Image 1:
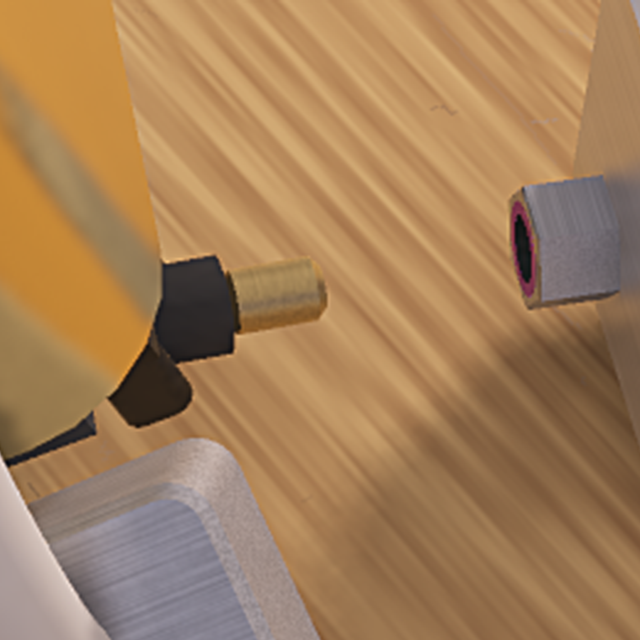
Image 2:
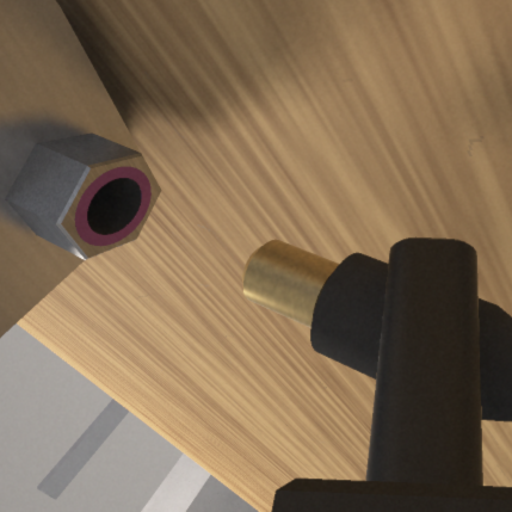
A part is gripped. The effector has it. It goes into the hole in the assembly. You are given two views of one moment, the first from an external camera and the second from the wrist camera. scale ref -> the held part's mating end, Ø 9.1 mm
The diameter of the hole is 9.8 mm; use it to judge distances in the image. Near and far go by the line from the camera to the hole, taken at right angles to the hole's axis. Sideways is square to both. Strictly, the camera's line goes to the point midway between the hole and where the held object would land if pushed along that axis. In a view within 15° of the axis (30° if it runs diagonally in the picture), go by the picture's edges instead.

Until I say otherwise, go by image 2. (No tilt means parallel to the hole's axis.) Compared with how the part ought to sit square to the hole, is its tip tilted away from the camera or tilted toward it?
Away from the camera
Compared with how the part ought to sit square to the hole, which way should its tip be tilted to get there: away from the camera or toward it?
Toward it
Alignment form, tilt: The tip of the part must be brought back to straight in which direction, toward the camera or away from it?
The tip must be brought back 2° toward the camera.
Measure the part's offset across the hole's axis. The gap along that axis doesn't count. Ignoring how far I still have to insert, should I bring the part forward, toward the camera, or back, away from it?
I should bring it back.
